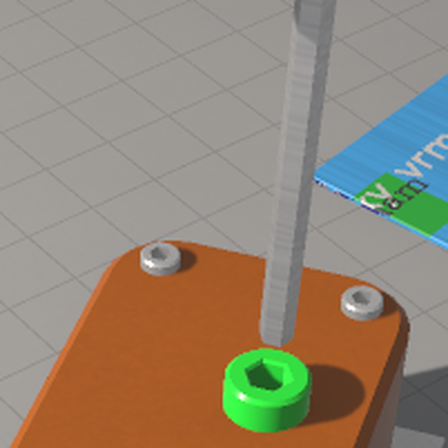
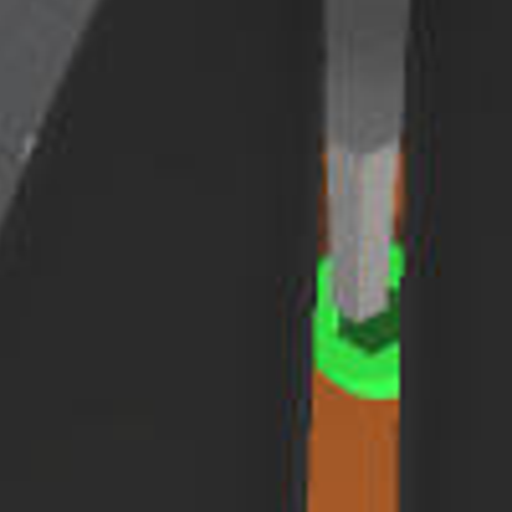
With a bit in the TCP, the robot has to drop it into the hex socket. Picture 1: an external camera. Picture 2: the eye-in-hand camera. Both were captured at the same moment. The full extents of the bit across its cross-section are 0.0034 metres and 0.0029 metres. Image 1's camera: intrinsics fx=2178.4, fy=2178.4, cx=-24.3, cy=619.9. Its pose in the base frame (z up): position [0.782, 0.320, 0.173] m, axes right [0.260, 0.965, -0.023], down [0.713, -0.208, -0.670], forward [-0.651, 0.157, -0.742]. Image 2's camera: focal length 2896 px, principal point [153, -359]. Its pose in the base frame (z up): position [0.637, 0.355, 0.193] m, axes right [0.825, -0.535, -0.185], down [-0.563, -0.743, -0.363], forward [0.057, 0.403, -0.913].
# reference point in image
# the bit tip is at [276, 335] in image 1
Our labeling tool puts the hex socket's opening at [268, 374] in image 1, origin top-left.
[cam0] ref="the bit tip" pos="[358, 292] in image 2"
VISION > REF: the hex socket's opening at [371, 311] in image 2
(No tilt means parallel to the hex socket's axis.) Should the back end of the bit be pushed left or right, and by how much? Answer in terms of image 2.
Left, 7.3°
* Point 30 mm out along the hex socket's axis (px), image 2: [294, 211]
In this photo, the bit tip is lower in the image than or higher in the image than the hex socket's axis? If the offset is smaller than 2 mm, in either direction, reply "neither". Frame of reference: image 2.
neither
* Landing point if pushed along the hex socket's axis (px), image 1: [271, 374]
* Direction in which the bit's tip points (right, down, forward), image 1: [0.03, 0.57, 0.82]
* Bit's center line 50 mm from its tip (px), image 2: [366, 37]
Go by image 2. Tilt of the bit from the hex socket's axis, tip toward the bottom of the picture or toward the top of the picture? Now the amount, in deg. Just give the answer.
Down, 1.7 degrees
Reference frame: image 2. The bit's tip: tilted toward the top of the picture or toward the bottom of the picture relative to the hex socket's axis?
Down
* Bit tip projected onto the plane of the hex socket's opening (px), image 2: [369, 306]
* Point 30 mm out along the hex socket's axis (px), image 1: [295, 112]
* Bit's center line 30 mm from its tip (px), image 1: [304, 92]
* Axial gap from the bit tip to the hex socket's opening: 4.9 mm
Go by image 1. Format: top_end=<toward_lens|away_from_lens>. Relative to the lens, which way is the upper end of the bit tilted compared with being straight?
top_end=toward_lens
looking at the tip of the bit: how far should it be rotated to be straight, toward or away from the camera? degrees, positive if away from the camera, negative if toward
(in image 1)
-7.4°
